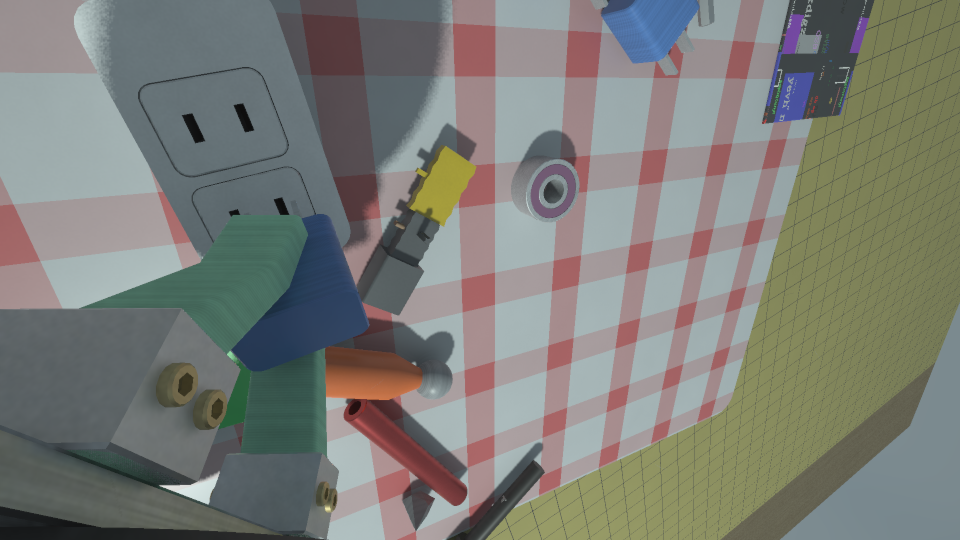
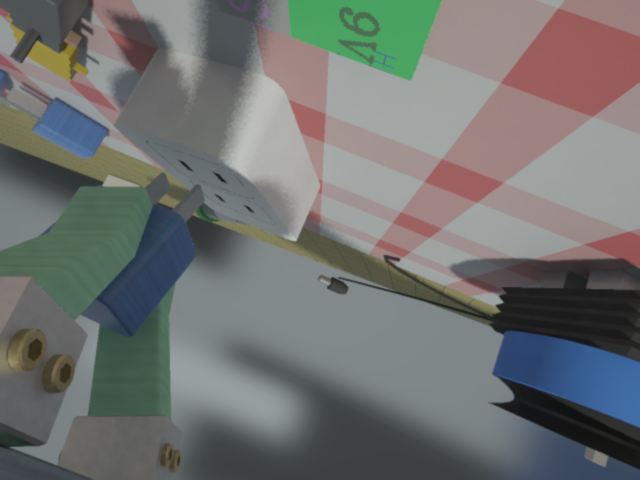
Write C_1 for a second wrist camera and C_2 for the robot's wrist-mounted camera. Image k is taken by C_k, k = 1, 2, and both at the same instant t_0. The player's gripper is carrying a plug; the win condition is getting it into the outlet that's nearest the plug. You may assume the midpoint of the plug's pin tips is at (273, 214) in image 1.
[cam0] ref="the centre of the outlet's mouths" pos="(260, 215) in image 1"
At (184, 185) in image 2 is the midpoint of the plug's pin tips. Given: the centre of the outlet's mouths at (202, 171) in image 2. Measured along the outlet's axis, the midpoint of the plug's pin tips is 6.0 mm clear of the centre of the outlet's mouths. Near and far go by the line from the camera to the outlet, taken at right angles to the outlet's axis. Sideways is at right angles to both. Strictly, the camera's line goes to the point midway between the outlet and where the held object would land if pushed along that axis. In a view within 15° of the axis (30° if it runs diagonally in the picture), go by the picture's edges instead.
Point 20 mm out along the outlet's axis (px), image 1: (258, 233)
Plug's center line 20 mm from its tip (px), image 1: (285, 260)
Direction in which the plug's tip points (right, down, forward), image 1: [-0.44, -0.70, 0.56]
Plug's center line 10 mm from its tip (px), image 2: (163, 206)
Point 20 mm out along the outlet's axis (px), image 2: (172, 230)
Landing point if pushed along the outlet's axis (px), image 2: (192, 168)
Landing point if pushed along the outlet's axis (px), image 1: (273, 209)
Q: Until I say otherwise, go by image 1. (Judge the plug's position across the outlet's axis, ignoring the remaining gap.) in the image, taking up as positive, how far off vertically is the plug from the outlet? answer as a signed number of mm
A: +1.5 mm
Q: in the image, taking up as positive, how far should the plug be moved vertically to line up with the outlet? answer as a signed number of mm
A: -1.5 mm
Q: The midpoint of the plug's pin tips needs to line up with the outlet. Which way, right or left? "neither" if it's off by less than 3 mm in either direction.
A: Left
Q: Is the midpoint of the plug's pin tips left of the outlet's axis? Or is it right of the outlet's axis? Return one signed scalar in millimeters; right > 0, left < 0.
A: 3.8
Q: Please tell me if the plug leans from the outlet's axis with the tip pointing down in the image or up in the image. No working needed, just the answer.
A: Up
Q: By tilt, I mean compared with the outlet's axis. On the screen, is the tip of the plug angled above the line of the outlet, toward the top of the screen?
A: Yes
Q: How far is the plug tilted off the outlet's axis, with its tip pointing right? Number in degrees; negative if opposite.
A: -4
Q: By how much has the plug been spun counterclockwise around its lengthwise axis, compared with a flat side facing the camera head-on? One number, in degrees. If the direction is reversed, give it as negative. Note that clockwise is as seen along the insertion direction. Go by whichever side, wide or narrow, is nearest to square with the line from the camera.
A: 10
